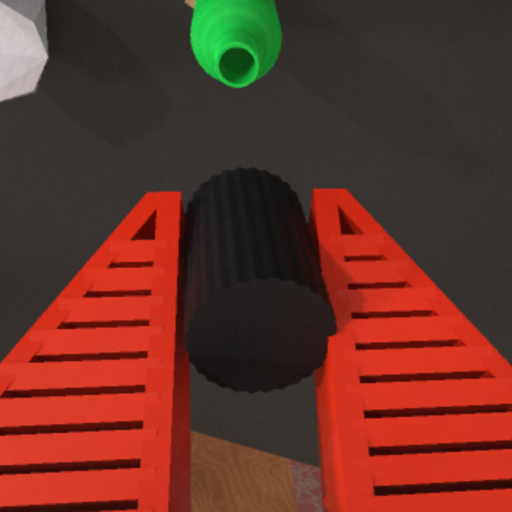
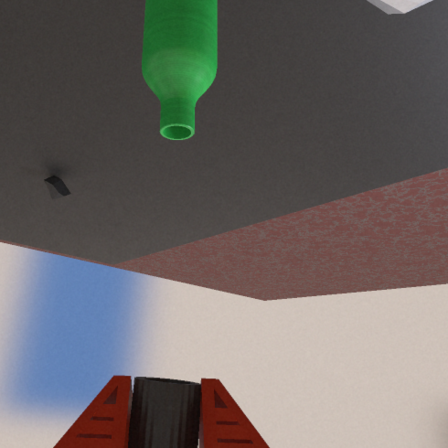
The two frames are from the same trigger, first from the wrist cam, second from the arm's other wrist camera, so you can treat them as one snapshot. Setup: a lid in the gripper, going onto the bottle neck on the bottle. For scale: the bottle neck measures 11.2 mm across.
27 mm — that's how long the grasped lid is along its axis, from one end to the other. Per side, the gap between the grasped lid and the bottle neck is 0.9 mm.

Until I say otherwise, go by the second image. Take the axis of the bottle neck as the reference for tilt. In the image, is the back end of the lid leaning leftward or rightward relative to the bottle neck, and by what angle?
Leftward, 3°
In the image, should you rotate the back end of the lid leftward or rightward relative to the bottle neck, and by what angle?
Rightward, 3°
